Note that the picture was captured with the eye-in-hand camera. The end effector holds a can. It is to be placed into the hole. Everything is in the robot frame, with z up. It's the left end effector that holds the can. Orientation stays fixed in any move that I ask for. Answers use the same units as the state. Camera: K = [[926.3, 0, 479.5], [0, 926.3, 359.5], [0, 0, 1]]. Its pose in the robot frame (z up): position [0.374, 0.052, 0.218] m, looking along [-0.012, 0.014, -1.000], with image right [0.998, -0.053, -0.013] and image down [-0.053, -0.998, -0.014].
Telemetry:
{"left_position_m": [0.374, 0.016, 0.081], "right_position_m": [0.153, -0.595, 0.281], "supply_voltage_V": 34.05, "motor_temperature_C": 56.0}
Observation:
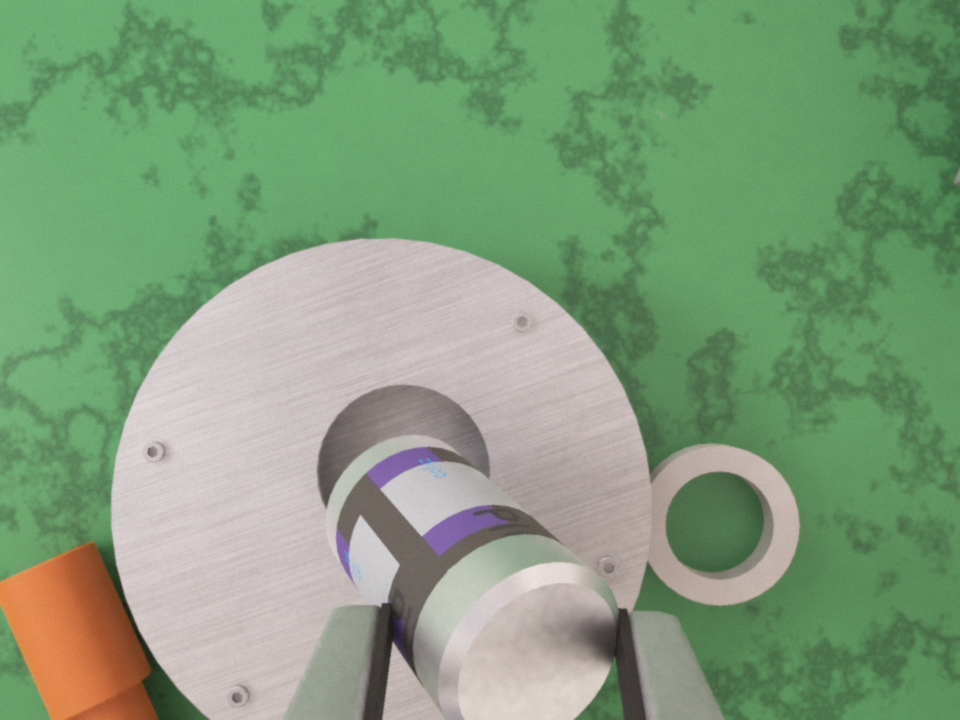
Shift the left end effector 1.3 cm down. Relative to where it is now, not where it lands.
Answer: [0.000, 0.000, -0.013]
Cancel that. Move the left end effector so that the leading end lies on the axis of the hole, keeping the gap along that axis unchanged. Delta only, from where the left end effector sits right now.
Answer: [-0.001, 0.004, 0.000]
